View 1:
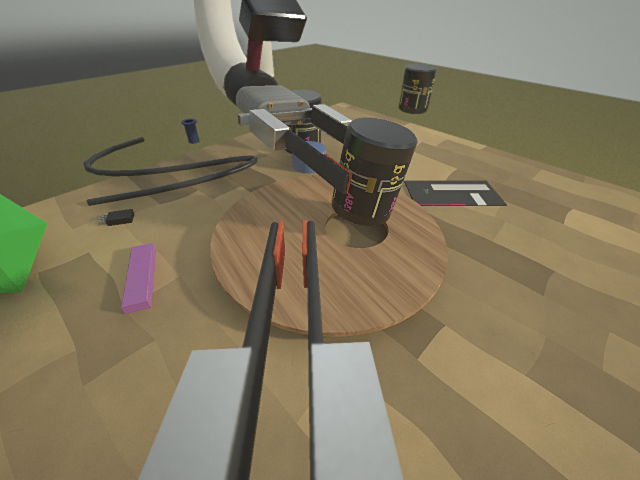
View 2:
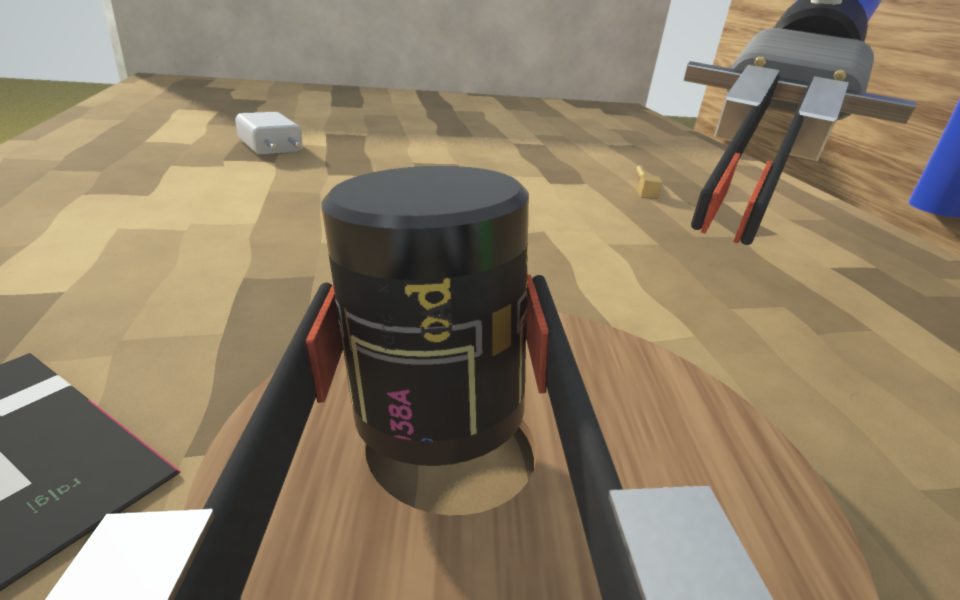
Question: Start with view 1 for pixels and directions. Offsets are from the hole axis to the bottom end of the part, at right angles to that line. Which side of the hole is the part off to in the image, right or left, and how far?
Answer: Right, 1.3 mm
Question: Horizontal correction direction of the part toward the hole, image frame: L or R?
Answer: L
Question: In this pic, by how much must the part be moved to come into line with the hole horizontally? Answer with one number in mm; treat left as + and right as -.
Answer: +1.3 mm
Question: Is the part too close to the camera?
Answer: No.
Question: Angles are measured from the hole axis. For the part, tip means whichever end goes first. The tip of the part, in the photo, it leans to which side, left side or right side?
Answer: left
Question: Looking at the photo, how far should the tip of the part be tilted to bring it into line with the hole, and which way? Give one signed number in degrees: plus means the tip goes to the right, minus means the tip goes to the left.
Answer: 8°
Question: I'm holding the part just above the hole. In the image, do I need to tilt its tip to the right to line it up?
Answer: Yes
